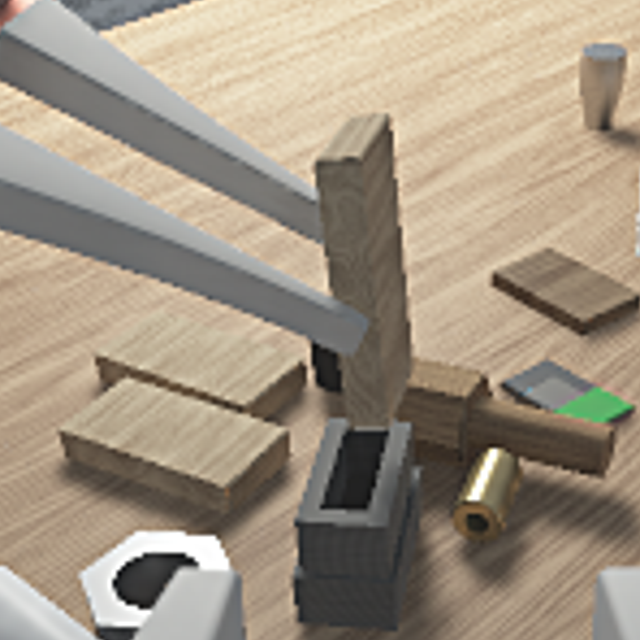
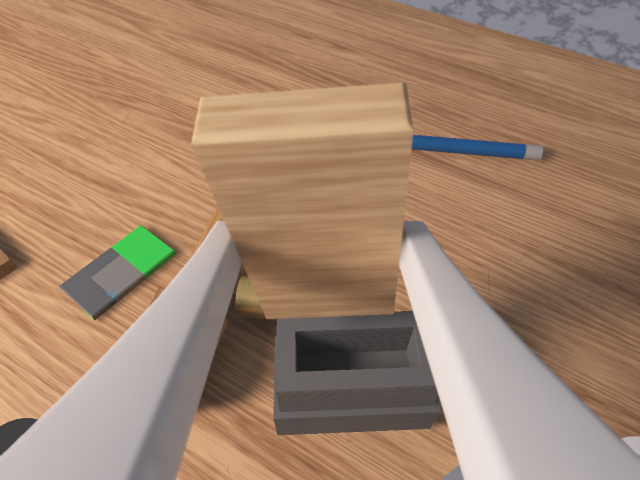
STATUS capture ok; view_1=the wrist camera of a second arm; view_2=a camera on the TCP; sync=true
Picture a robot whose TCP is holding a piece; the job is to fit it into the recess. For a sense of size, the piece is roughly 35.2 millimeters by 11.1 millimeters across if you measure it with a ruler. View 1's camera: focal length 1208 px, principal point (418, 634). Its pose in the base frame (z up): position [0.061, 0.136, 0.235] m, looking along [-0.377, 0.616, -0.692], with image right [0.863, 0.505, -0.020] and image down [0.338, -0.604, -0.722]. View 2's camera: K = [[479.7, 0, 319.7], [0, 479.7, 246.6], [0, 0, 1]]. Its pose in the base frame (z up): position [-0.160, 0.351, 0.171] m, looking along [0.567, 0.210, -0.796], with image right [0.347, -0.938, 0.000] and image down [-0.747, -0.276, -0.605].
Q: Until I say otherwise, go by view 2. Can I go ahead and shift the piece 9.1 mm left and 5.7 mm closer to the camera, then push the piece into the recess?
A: No. That move goes the wrong way. Swing the piece's rear end 4 degrees right and 5 degrees farther from the camera, pivoting on its leading end. Roll it 2 degrees counterclockwise, as seen from its rear end. Shift the piece 9.1 mm right and 5.7 mm closer to the camera. Then guide it straight in.
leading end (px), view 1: (382, 399)
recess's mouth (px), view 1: (355, 469)
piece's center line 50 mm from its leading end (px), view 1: (362, 215)
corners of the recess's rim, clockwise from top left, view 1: (344, 429), (389, 432), (368, 512), (319, 508)
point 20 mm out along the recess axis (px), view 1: (351, 407)
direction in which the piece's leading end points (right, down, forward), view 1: [0.08, 0.78, 0.62]
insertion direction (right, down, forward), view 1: [0.02, 0.72, 0.69]
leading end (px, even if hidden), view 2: (329, 299)
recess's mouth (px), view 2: (356, 348)
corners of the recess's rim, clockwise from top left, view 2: (295, 331), (414, 326), (421, 366), (295, 371)
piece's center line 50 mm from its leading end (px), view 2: (312, 185)
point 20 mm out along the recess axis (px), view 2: (361, 316)
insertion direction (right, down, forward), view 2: [0.00, 0.60, 0.80]
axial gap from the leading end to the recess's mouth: 17.8 mm
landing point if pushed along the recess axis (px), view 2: (328, 329)
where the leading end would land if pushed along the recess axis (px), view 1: (385, 453)
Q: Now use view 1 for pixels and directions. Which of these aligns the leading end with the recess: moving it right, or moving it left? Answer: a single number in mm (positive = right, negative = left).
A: -8.4
